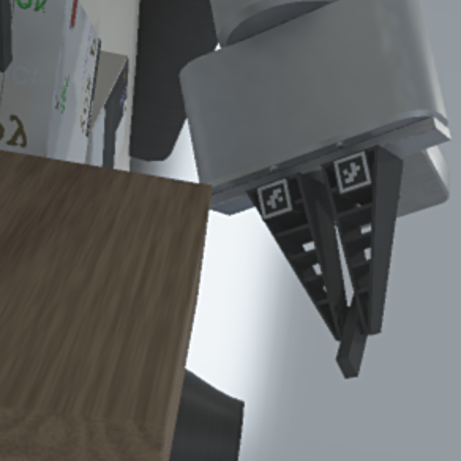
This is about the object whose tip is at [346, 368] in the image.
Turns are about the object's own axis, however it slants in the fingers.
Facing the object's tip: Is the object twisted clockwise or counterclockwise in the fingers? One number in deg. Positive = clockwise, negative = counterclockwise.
4

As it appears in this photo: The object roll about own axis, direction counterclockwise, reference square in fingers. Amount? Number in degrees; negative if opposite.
-4
